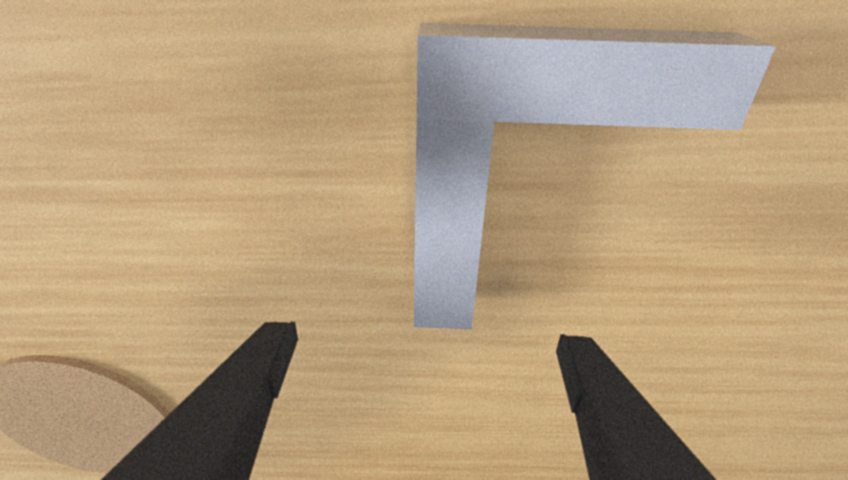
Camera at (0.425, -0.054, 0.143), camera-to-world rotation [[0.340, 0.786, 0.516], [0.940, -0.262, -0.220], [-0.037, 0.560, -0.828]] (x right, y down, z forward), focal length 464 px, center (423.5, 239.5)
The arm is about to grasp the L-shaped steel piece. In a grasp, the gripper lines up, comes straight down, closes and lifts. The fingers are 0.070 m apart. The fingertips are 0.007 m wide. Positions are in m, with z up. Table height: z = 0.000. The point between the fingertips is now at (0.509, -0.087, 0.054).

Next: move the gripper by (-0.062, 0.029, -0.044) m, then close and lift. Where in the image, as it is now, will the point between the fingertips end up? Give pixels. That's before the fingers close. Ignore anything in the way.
(456, 30)

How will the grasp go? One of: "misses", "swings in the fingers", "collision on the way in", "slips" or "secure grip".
collision on the way in

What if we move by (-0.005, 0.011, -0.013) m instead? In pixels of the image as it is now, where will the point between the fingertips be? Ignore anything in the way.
(458, 282)
